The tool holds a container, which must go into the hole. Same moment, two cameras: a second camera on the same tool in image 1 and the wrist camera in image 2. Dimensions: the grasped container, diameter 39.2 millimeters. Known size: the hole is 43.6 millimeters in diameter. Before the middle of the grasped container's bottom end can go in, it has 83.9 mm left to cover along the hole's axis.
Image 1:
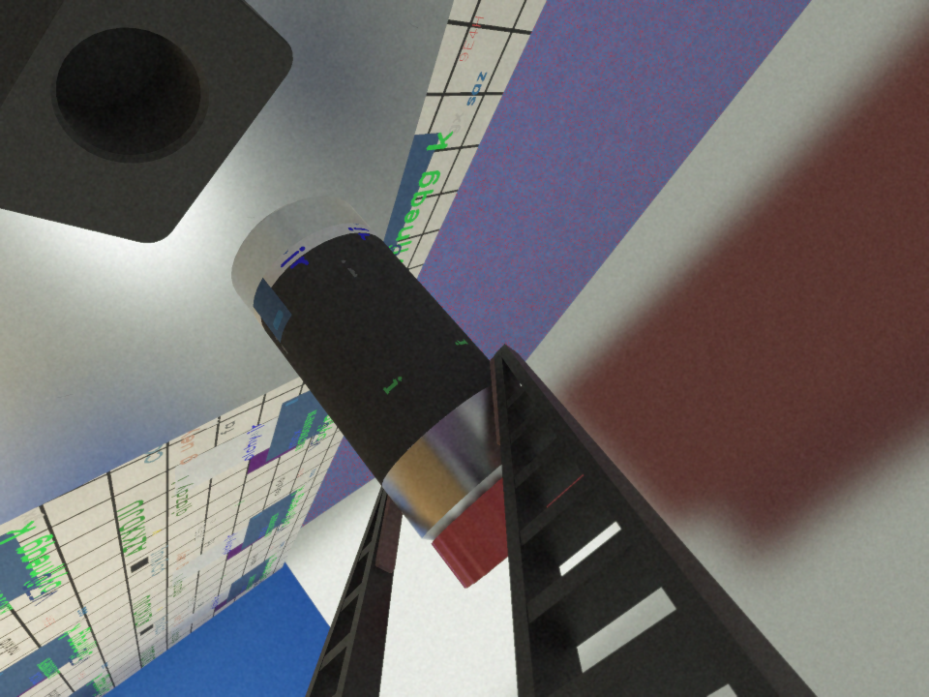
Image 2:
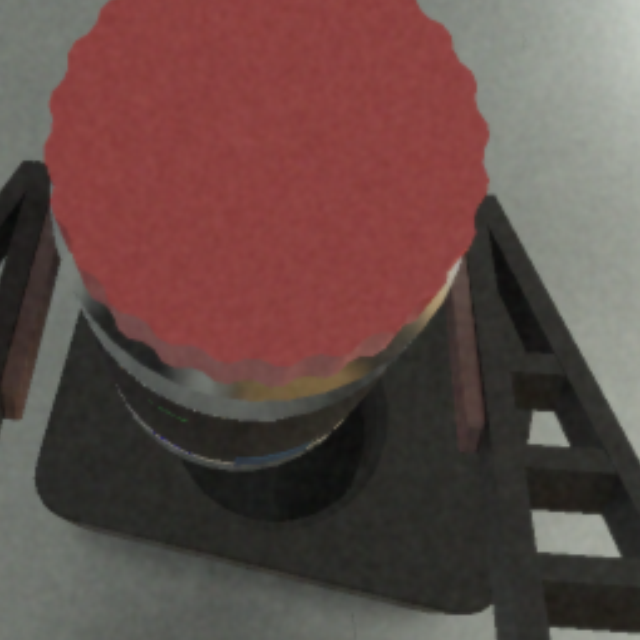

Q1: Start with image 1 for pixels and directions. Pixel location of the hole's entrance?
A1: (137, 100)
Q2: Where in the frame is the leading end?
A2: (295, 249)
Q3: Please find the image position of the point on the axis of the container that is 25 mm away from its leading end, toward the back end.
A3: (347, 312)
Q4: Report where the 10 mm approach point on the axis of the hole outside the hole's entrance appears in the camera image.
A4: (153, 118)
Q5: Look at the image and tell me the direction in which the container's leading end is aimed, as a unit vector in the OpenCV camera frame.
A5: [-0.64, -0.72, 0.27]
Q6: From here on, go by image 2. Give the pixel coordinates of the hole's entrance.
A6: (275, 413)
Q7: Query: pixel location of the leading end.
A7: (239, 338)
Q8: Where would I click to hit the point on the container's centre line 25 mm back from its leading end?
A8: (244, 306)
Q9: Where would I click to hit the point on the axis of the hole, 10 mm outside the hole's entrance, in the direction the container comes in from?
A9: (277, 406)
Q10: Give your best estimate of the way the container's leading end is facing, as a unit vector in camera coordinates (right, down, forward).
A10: [-0.05, 0.33, 0.94]
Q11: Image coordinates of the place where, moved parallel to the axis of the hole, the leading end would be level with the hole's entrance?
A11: (236, 412)
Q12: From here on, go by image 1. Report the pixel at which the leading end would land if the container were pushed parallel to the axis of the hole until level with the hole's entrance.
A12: (146, 77)
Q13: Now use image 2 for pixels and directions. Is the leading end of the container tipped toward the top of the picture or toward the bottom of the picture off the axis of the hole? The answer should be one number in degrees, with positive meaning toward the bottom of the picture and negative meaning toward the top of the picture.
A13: -1
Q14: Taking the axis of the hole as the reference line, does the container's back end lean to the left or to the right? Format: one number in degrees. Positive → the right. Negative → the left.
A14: 1
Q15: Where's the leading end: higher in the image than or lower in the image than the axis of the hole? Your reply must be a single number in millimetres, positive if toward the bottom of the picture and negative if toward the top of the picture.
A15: 0
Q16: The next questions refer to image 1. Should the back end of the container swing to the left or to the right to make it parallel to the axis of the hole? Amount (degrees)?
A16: 1 degree right
